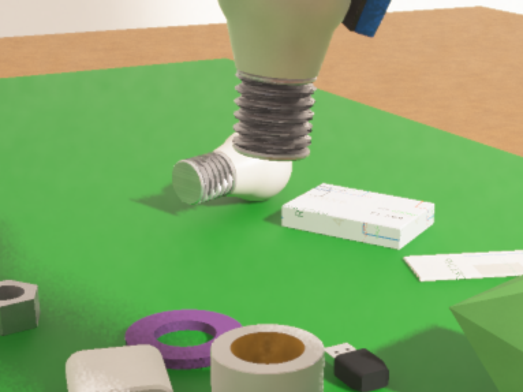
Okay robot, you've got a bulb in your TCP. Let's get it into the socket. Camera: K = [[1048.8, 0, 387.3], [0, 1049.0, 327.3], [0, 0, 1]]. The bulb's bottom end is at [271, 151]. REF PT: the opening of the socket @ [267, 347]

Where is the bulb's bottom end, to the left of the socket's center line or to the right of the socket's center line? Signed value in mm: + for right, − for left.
1.0

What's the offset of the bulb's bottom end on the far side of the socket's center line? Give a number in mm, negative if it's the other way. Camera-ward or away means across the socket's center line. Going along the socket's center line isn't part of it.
-2.7

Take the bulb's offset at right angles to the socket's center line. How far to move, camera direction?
2.7 mm away from the camera.

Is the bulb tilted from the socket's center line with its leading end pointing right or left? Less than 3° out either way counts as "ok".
left

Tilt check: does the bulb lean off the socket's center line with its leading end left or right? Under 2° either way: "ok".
left

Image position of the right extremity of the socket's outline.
[305, 347]

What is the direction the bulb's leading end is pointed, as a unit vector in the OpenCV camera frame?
[-0.11, 0.92, 0.39]

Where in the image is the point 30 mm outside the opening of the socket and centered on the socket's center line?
[267, 268]

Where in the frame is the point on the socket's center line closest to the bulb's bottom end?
[268, 149]

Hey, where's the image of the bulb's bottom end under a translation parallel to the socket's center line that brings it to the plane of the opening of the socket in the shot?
[270, 350]
